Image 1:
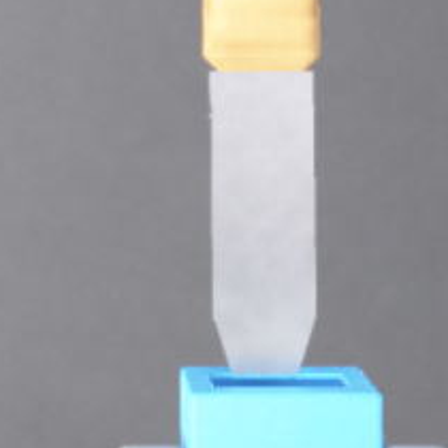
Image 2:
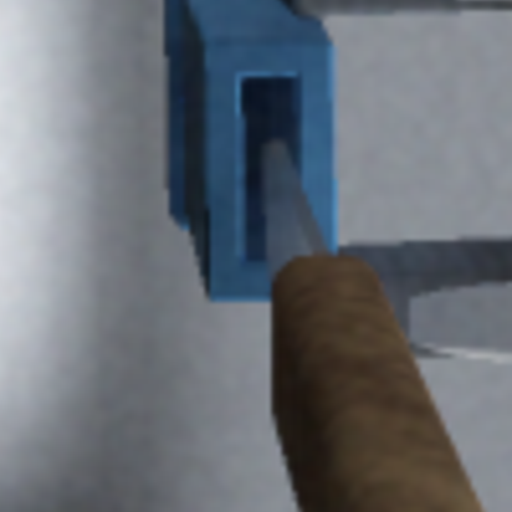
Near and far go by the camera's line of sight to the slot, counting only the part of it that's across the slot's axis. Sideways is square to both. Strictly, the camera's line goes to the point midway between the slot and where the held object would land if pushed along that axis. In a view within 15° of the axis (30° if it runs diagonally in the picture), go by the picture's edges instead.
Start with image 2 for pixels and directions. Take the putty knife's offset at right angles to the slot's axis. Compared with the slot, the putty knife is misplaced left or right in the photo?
Left
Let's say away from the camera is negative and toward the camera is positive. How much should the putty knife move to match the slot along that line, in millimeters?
+1.5 mm
